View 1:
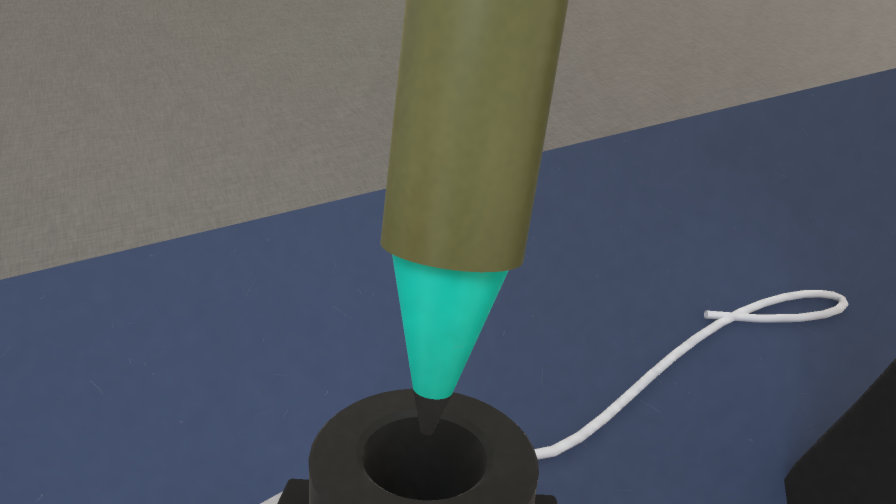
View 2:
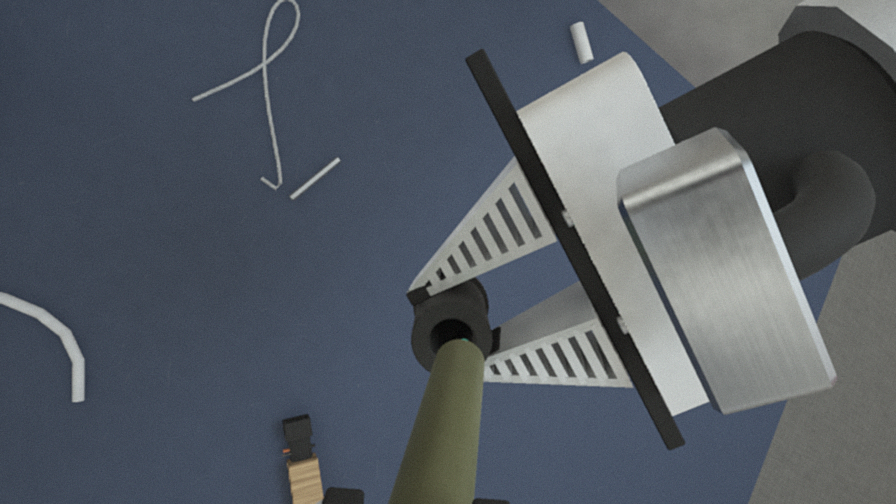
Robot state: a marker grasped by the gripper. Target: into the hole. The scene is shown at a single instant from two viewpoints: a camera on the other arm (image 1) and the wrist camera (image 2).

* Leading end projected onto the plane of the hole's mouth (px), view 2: [463, 334]
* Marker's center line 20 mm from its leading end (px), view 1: [455, 225]
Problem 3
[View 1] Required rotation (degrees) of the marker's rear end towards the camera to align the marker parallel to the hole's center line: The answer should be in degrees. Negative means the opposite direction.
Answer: 4.3
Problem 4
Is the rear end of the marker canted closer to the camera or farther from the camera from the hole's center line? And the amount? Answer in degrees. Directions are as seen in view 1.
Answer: 4.3° farther
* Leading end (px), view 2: [464, 340]
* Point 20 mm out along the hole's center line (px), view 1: [438, 270]
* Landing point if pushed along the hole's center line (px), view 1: [423, 476]
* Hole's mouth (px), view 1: [425, 449]
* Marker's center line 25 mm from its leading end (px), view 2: [457, 374]
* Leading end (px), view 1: [427, 431]
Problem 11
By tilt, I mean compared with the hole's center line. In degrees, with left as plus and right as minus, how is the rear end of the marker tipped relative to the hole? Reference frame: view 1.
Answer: -3.3°
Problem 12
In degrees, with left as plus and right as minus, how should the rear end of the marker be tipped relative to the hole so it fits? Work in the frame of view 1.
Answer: +3.3°
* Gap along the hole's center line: 5 mm
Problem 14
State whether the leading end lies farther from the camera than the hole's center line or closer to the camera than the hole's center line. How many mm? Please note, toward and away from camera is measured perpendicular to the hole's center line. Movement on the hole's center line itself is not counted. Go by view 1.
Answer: 4 mm closer
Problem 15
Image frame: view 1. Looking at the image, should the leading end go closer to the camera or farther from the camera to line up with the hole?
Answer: Farther
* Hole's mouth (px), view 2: [451, 340]
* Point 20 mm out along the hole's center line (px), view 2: [452, 367]
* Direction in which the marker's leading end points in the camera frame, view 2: [0.09, -0.18, 0.98]
